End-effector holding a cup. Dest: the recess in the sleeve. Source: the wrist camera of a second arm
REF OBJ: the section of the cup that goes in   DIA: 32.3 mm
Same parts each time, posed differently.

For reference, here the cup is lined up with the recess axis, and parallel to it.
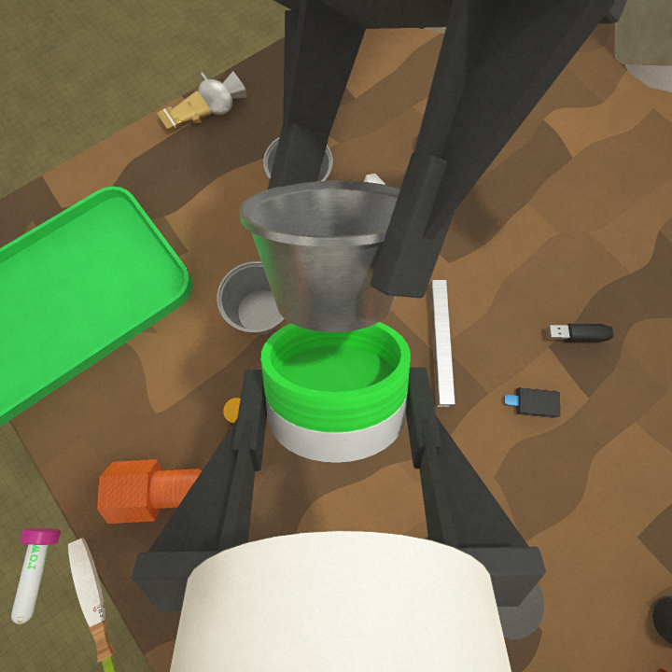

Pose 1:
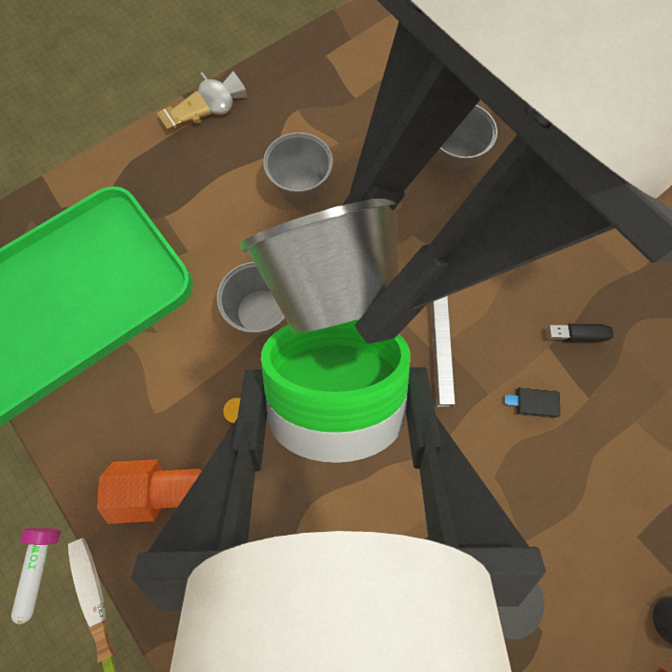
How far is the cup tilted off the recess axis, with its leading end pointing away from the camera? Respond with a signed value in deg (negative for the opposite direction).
-25
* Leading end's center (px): [346, 316]
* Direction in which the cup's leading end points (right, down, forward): [0.27, 0.95, 0.13]
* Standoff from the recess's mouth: 10.7 mm
